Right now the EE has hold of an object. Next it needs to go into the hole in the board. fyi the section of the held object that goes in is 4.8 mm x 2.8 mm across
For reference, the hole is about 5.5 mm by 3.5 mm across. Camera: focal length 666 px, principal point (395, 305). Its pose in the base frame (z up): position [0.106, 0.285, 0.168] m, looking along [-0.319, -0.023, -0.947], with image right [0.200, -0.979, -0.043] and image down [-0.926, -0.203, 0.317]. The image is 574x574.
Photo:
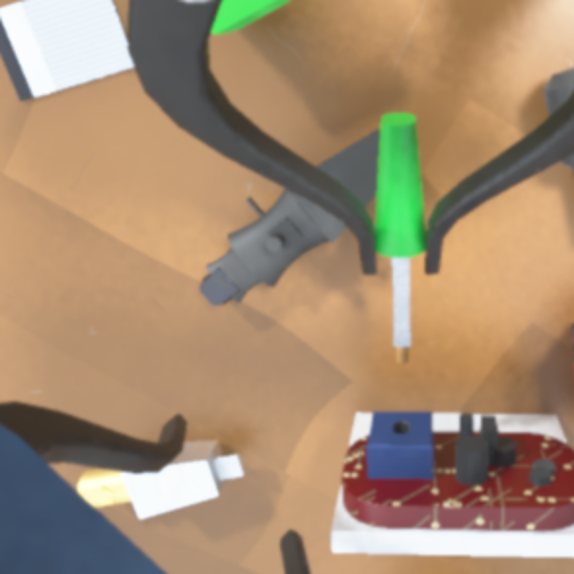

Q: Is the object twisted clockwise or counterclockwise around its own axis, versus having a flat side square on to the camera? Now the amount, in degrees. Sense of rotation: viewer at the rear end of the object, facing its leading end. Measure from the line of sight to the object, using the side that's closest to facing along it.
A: Unclear from this view: somewhere between 24° clockwise and 19° counterclockwise. I'd look again from closer, or from another side.

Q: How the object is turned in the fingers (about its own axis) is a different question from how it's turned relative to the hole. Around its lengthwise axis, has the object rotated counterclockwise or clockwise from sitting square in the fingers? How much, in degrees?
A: Hard to tell from this view: somewhere between 19° clockwise and 24° counterclockwise. A closer look or another angle would help.

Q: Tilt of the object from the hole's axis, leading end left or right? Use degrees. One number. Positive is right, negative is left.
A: 0

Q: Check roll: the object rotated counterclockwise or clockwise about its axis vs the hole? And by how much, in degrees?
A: Hard to tell from this view: somewhere between 3° clockwise and 39° counterclockwise. A closer look or another angle would help.

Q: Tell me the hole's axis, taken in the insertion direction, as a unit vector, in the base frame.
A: [-0.98, -0.21, 0.00]

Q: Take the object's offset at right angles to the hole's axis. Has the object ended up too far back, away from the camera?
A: Yes

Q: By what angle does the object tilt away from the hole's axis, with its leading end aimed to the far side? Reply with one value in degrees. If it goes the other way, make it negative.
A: +15

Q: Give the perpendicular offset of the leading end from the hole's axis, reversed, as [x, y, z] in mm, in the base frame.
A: [-0.1, 0.3, 5.0]

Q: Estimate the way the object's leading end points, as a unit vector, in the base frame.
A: [-0.94, -0.20, -0.26]

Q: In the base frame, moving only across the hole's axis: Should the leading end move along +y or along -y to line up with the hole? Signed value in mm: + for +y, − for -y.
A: +0.3
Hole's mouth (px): (401, 427)
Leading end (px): (402, 357)
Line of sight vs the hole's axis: 61°

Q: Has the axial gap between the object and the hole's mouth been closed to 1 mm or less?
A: No
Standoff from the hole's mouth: 15.1 mm
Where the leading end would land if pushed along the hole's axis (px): (403, 417)
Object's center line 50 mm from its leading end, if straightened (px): (400, 130)
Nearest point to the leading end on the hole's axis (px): (400, 366)
